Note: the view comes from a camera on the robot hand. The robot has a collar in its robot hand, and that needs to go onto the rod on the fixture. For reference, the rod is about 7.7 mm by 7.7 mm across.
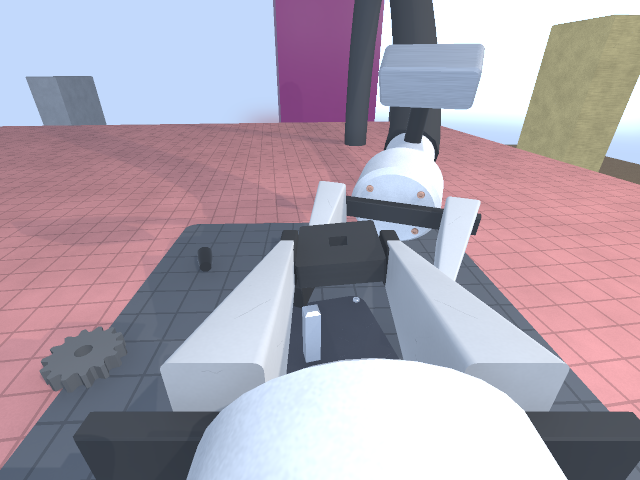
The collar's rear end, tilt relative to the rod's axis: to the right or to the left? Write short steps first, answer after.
Leading end at [339, 261]
10 mm back along its center line: [338, 242]
If it were straight, that would be at [340, 241]
The difference has a component of 2.4 px to the left
At about 2.27 px/mm, that's 2.4 / 2.27 = 1.1 mm
Its rear end leans asin(1.1 / 10) = 6° that way, so its leading end points to the right
So: Left
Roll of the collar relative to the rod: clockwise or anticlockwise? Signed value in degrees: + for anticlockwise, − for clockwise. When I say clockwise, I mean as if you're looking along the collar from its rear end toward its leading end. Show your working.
Across its leading end, its midline runs from [300, 264] to [379, 257]
Matched to the rod, that would run from [301, 270] to [376, 252]
So it's rolled about 14° clockwise
So: -14
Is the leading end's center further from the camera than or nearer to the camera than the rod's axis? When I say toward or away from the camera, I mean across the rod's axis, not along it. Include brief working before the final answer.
Leading end at [339, 261], rod at [311, 308]
Gap along the axis ≈ 24.6 mm
Pushed straight on, it lands at [337, 303]
Its miss has a component of 5.2 px further from the camera
Scale that way ≈ 1.34 px/mm
Offset = 5.2 / 1.34 = 3.9 mm
So: Further
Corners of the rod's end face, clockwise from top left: [305, 306], [315, 304], [317, 310], [307, 312]
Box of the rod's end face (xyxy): [305, 304, 317, 312]
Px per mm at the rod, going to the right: 2.1
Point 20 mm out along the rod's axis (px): [311, 273]
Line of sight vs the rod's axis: 50°
